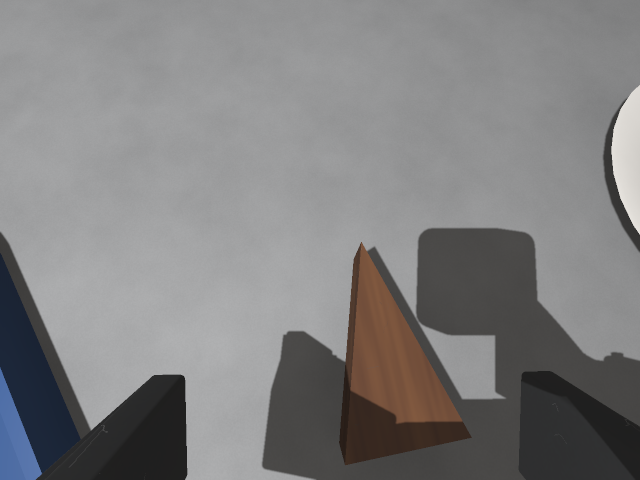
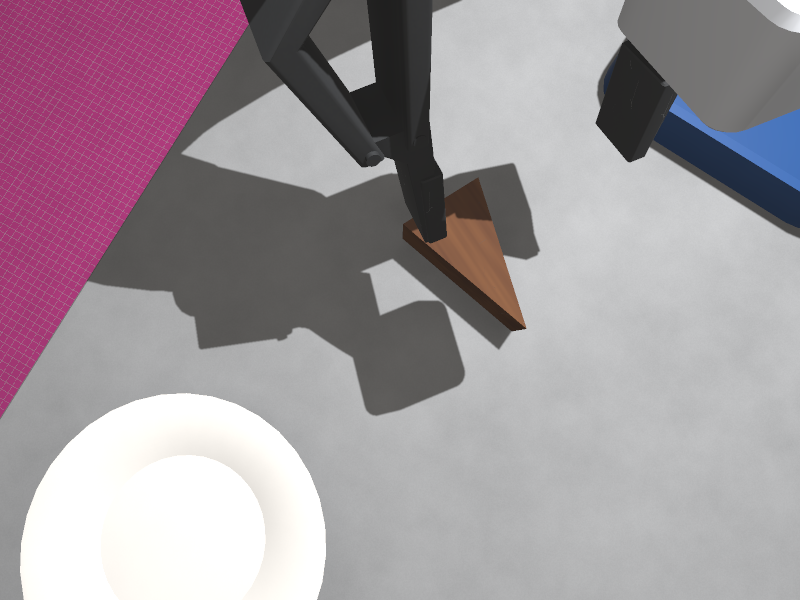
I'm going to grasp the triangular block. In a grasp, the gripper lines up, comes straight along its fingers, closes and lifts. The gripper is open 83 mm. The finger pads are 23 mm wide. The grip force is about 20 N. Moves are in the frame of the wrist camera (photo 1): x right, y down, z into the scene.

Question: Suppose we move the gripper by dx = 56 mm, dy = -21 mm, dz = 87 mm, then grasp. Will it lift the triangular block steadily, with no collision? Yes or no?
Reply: No

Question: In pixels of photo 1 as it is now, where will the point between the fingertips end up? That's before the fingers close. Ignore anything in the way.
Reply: (450, 290)

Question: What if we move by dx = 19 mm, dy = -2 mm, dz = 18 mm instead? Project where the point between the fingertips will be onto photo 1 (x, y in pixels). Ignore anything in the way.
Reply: (412, 387)
